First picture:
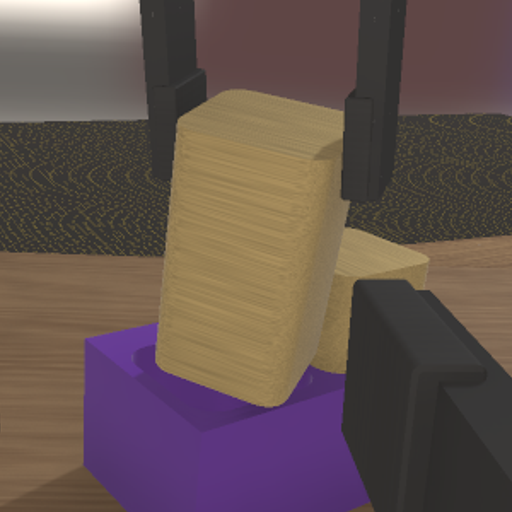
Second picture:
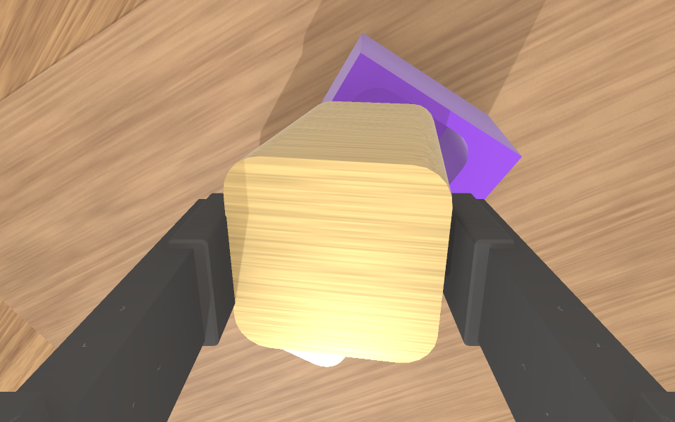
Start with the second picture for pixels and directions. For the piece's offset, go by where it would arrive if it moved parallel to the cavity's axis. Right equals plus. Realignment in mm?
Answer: 6.7 mm
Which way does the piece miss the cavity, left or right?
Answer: left
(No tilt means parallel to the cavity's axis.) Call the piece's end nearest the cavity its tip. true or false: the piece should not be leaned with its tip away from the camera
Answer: true
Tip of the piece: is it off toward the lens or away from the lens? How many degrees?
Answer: Away from the lens, 8°
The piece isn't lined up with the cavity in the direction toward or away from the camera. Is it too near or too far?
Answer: Too near
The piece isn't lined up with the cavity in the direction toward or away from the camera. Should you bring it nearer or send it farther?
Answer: Farther
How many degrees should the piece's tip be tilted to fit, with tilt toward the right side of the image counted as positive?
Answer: -5°
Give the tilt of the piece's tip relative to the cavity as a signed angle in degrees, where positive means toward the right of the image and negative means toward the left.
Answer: +5°
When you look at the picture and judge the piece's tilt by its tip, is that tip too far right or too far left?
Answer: The tip is too far right.
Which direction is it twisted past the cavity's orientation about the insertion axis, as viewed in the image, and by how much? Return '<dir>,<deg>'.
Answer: counterclockwise,31
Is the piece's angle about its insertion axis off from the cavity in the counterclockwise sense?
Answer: Yes.
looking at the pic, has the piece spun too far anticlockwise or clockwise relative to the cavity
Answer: anticlockwise
